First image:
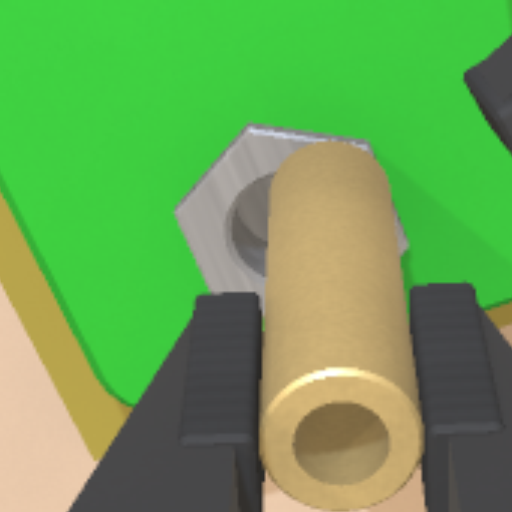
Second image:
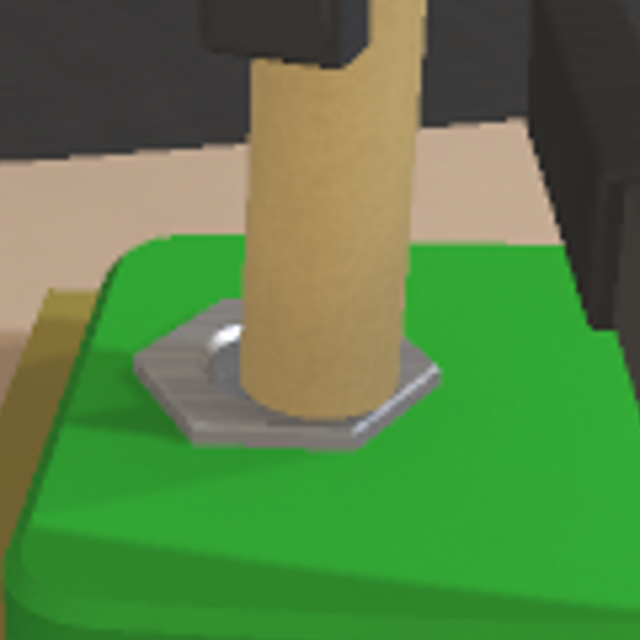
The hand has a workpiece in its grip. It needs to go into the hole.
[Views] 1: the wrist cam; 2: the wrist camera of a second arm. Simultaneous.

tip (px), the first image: (330, 197)
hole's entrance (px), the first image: (292, 232)
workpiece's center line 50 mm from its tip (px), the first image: (340, 424)
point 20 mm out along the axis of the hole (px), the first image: (291, 317)
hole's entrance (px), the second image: (285, 359)
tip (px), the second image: (318, 377)
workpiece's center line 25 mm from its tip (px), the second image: (334, 113)
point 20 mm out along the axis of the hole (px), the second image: (286, 155)
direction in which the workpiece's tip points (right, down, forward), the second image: [-0.02, 0.95, 0.31]
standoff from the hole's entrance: 1.7 mm
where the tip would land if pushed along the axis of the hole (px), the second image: (318, 394)
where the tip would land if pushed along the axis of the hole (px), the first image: (330, 191)
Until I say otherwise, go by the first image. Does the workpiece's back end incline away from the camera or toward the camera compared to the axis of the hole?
toward
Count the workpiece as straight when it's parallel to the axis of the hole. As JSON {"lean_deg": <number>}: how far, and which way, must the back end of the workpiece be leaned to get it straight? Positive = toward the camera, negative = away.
{"lean_deg": -3}
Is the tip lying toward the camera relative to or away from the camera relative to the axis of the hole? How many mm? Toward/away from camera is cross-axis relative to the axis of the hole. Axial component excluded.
toward, 5.1 mm
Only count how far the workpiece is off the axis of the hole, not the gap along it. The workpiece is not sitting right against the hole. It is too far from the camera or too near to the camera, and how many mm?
Too near to the camera, by 5.1 mm.
